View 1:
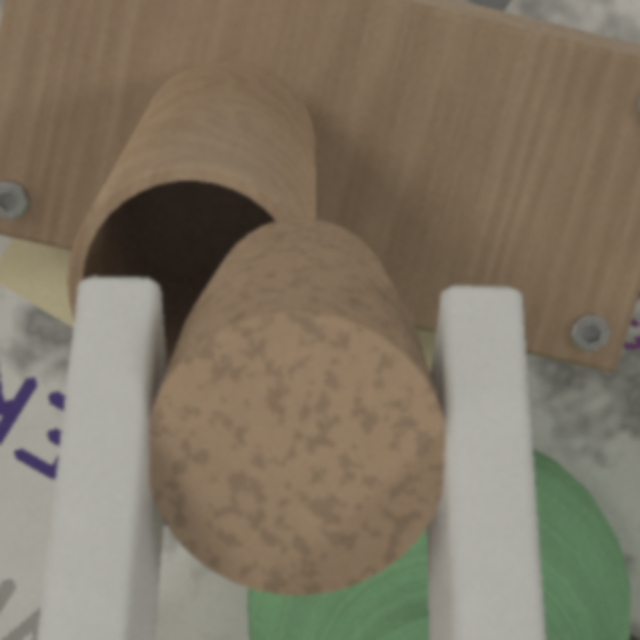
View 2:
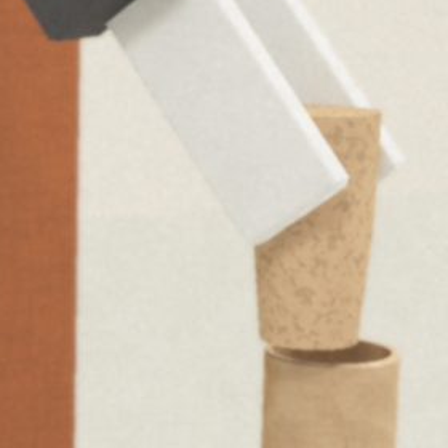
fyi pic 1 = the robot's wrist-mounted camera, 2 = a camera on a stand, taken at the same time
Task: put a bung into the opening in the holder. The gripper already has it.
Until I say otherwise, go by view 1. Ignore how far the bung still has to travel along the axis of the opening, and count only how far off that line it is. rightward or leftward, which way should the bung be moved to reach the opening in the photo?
leftward
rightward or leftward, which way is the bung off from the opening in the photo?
rightward
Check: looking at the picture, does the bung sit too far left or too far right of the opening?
Too far right
